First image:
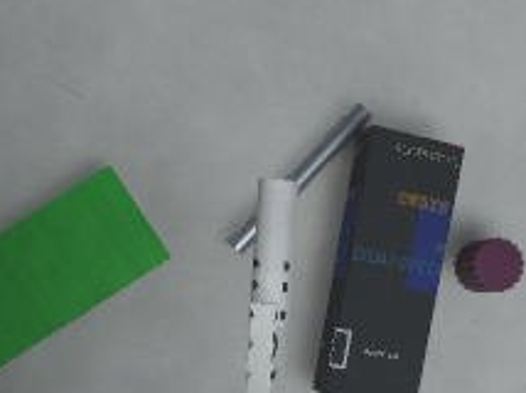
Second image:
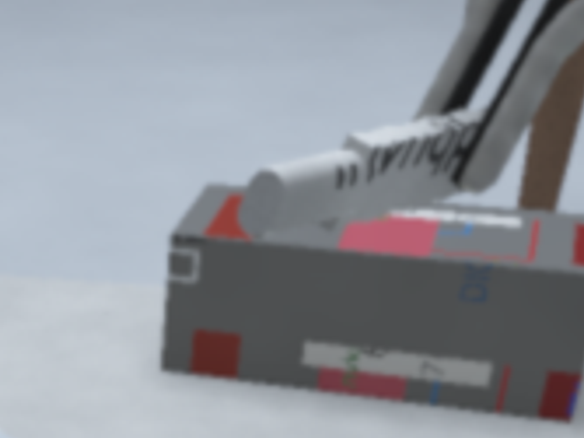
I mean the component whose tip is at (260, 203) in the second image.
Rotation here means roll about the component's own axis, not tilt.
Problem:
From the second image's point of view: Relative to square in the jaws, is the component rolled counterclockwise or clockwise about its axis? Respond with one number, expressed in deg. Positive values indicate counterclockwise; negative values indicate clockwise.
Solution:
-10
